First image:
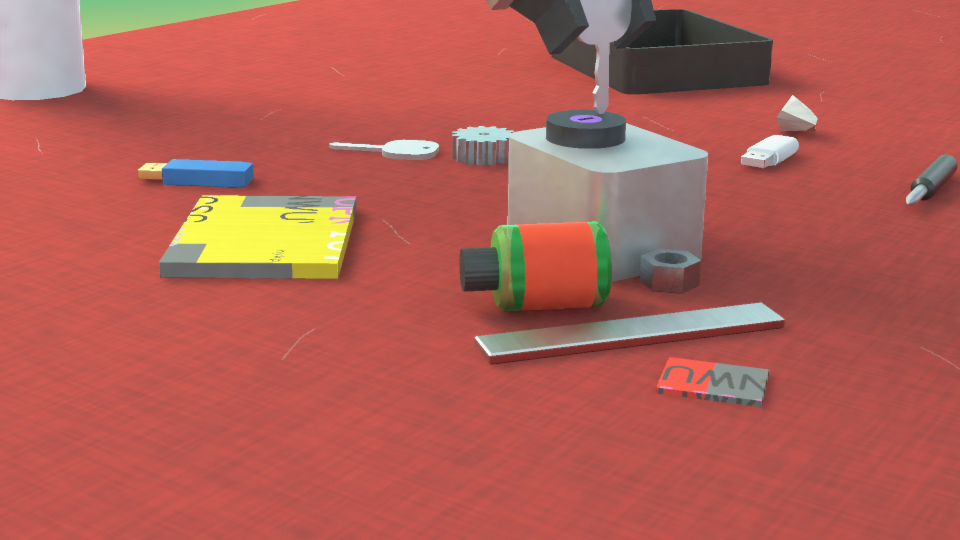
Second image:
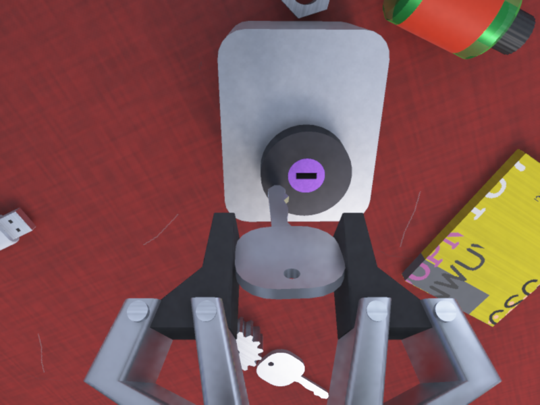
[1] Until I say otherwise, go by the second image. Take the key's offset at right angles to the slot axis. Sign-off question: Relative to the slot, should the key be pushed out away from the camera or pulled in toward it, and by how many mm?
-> In toward the camera, 3 mm
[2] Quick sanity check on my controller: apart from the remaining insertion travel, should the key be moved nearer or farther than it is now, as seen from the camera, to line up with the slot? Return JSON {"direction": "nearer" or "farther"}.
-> {"direction": "nearer"}
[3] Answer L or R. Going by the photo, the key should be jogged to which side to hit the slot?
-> R
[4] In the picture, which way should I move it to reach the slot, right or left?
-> right
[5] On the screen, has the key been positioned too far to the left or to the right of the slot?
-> It has been positioned too far to the left.
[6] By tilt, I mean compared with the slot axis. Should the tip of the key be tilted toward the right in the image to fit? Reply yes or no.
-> yes
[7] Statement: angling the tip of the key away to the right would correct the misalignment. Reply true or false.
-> true
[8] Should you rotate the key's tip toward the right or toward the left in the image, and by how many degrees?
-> Toward the right, 2°
